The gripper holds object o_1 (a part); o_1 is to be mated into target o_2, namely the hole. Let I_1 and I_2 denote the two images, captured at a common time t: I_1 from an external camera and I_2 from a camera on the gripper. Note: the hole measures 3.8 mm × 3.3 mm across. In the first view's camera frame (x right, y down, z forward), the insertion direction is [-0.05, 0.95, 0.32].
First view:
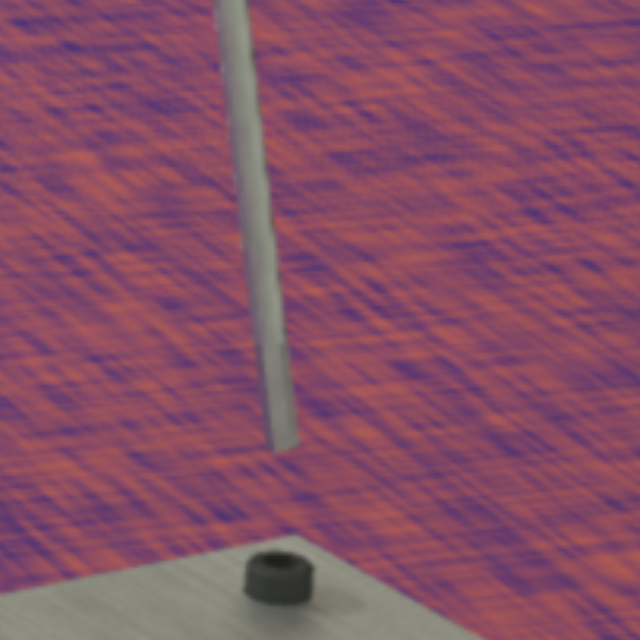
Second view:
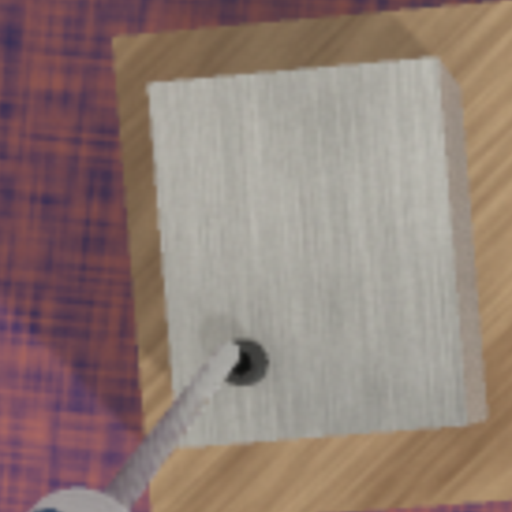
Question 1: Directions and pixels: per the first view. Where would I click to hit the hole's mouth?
[280, 561]

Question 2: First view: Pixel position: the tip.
[282, 448]

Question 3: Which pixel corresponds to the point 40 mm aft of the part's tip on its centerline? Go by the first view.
[233, 21]

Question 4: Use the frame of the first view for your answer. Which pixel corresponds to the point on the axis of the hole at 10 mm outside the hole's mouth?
[287, 461]

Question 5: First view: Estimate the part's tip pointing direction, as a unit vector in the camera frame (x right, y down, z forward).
[0.12, 0.98, 0.14]

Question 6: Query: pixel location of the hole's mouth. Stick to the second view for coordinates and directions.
[239, 362]

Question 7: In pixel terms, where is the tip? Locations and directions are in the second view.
[229, 352]

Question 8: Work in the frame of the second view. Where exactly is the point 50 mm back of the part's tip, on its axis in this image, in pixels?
[142, 465]

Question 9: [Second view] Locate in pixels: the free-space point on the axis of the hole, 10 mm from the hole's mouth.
[221, 362]

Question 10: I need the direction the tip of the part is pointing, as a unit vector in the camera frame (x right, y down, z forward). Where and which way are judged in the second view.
[-0.01, -0.25, 0.97]

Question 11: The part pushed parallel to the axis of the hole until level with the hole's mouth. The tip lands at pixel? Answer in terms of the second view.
[251, 352]

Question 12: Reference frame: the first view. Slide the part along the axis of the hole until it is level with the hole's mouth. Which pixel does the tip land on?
[273, 569]

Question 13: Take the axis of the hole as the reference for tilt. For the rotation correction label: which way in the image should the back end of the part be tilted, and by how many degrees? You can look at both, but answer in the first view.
Right, 11°

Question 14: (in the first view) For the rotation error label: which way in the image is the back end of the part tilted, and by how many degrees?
Left, 11°

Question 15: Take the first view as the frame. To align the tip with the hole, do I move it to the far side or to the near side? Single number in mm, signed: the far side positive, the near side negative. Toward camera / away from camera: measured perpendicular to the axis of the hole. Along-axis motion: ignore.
2.1

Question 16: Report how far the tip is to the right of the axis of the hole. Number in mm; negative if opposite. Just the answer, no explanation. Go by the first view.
-0.6

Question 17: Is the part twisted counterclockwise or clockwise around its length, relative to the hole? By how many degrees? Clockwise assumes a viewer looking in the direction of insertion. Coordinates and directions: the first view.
Unclear from this view: probably between 33 degrees clockwise and 6 degrees counterclockwise. I'd look again from closer, or from another side.

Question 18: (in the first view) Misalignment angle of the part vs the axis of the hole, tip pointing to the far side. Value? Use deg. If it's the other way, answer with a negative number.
-10

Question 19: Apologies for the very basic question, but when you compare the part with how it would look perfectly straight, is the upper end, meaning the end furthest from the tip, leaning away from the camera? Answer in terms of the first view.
Yes

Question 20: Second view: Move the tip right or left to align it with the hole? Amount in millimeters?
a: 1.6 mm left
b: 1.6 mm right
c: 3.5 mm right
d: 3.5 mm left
a
